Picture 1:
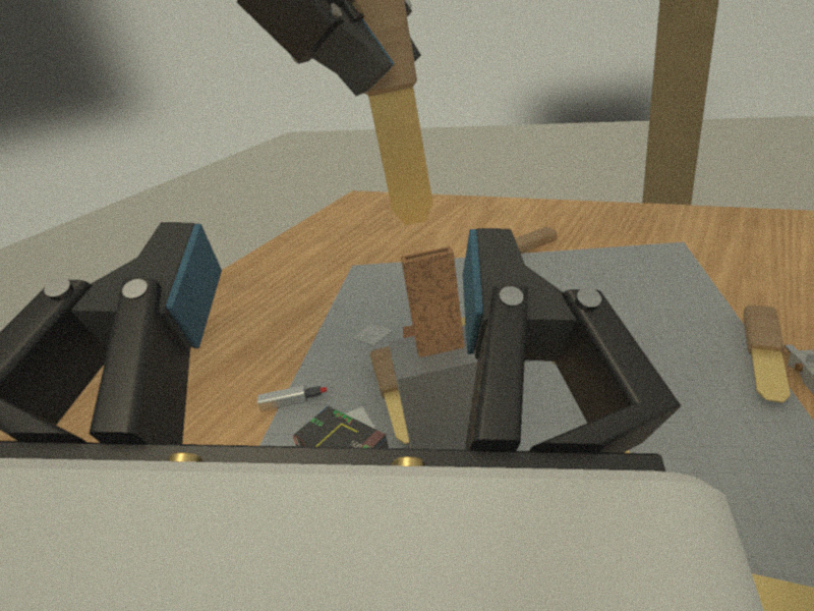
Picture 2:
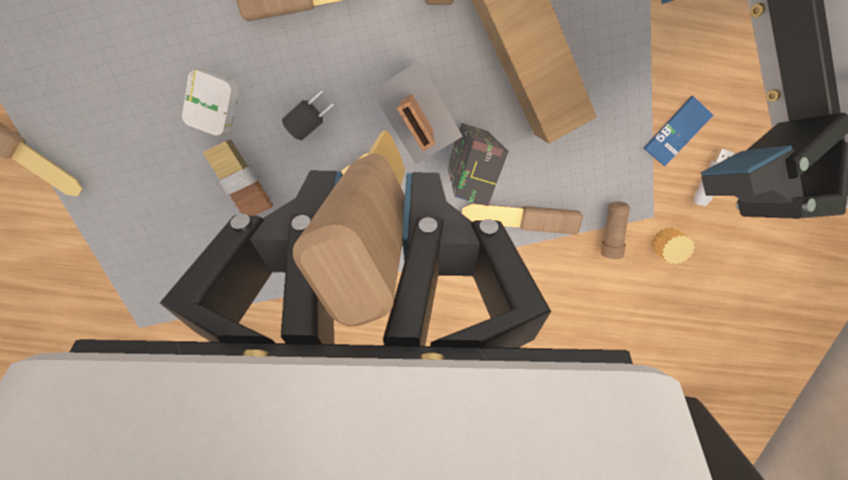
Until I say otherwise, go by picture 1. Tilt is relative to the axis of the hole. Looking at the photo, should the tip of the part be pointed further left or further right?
It should be pointed further left.
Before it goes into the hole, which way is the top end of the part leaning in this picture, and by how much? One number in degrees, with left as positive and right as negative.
2.0°
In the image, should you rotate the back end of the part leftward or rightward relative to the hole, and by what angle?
Rightward, 2.0°
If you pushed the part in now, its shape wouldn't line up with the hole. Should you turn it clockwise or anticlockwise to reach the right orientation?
Turn it anticlockwise.
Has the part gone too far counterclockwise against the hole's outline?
No
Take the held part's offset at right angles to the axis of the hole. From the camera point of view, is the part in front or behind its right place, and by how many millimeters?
Behind, 11 mm
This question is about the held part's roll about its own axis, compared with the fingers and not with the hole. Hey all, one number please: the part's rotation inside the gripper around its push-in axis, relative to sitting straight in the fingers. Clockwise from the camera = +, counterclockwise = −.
-24.6°
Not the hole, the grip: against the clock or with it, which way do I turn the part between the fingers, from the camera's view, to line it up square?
with
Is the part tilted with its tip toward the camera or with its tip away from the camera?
It's tilted 2.5° with its tip toward the camera.
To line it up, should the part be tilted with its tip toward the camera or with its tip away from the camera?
Tilt it 2.5° with its tip away from the camera.
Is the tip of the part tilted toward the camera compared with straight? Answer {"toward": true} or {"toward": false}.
{"toward": true}
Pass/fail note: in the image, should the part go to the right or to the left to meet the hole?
To the right
